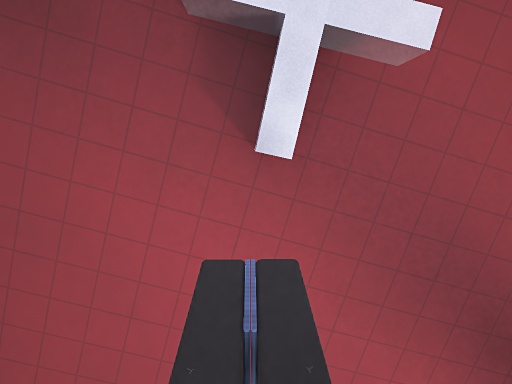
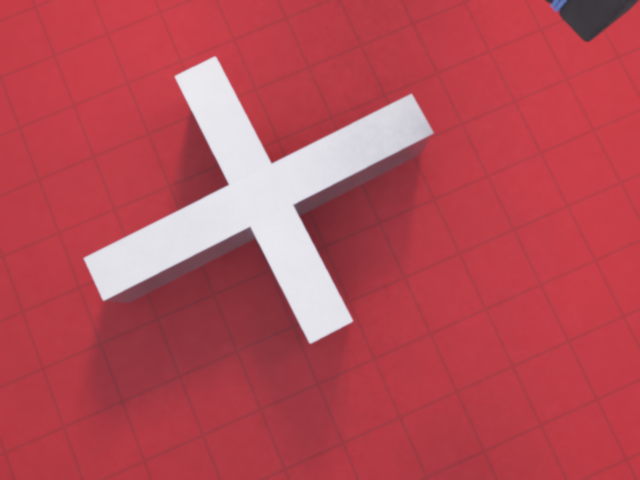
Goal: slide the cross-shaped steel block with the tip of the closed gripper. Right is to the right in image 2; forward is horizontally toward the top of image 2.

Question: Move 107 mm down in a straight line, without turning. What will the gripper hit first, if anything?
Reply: The table
